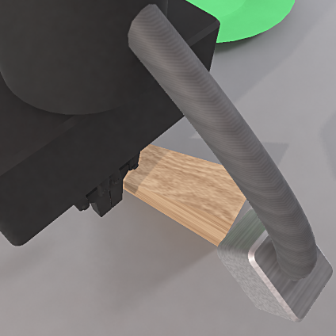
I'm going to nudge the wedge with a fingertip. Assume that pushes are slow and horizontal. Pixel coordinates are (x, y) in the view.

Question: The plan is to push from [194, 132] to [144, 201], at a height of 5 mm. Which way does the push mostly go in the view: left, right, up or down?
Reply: down

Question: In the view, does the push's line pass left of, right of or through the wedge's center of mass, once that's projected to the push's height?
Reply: Left of it

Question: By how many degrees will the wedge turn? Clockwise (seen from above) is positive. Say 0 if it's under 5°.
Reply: -51
